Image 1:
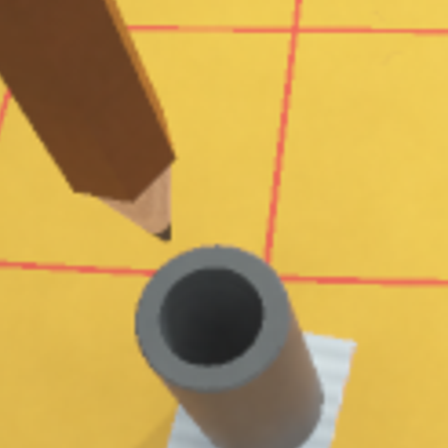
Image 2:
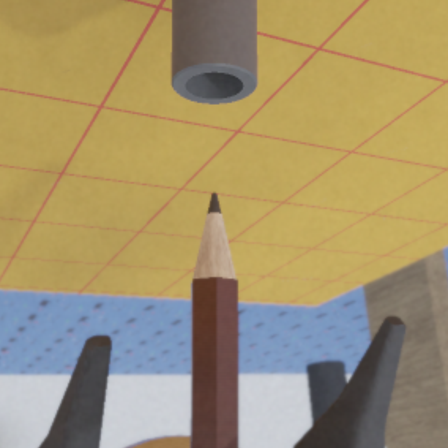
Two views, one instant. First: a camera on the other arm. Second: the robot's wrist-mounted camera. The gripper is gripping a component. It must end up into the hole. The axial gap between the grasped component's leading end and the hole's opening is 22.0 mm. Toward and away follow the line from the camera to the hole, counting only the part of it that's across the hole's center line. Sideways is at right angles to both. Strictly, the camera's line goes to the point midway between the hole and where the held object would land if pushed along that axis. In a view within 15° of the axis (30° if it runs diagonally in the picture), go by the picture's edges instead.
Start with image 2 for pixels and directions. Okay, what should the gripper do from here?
It's lined up and straight, so guide it straight in.
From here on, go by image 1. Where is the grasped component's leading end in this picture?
(166, 237)
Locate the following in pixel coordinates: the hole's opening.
(210, 316)
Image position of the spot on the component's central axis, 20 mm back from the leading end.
(110, 134)
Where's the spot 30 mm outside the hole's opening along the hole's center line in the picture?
(145, 198)
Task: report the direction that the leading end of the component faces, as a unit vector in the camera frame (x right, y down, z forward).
[0.10, 0.54, 0.83]
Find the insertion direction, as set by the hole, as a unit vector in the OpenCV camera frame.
[0.10, 0.54, 0.83]
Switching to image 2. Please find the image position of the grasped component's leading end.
(214, 193)
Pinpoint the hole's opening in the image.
(214, 86)
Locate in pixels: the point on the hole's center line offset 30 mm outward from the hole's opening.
(214, 233)
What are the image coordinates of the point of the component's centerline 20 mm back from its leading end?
(214, 295)
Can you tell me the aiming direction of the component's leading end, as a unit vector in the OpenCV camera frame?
[0.00, -0.99, 0.15]
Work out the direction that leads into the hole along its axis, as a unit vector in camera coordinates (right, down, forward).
[0.00, -0.99, 0.15]
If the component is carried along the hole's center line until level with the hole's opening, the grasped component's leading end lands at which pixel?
(214, 86)
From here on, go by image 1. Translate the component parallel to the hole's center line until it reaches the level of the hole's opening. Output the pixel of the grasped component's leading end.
(211, 317)
